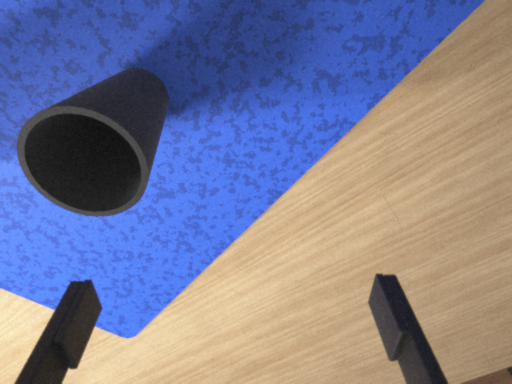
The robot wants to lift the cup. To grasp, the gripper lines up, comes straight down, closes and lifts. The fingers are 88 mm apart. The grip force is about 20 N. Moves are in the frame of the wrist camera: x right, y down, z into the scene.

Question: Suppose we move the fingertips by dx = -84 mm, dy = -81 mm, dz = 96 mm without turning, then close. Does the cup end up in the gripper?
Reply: Yes.

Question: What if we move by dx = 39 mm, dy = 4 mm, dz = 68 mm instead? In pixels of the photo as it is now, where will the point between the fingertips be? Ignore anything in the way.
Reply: (317, 259)

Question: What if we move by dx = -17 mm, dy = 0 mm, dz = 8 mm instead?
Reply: (186, 283)
